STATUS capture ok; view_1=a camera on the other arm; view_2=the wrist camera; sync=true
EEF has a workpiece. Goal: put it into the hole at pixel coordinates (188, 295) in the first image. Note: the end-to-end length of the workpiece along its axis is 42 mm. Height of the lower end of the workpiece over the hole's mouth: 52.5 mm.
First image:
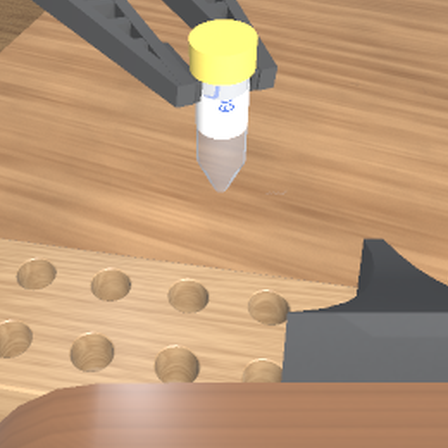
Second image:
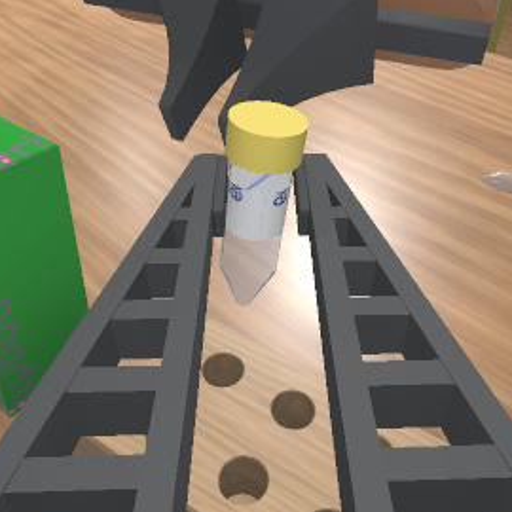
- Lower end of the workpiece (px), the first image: (220, 188)
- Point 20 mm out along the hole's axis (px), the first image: (191, 252)
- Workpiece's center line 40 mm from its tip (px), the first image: (222, 47)
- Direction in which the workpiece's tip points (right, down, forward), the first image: [0.08, 0.72, 0.69]
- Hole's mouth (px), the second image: (243, 479)
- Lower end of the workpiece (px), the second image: (243, 301)
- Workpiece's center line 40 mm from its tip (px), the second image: (266, 130)
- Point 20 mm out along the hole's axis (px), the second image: (246, 433)
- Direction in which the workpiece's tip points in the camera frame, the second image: [-0.14, 0.82, 0.56]
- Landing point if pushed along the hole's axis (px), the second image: (237, 445)
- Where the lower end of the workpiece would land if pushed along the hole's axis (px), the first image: (208, 316)
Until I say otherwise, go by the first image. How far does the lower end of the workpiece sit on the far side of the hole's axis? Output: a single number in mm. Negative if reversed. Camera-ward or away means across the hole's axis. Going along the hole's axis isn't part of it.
-7.1
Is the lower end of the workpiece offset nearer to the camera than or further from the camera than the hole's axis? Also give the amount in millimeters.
Nearer, 7.1 mm
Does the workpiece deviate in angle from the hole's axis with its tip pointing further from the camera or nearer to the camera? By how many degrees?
Further, 2.3 degrees
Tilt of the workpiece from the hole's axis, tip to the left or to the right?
Right
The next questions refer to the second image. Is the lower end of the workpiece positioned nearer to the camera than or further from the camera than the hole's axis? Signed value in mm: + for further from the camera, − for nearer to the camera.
+9.3
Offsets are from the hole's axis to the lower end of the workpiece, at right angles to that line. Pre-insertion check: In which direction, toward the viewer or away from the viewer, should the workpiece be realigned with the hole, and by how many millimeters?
Toward the viewer, 9.3 mm
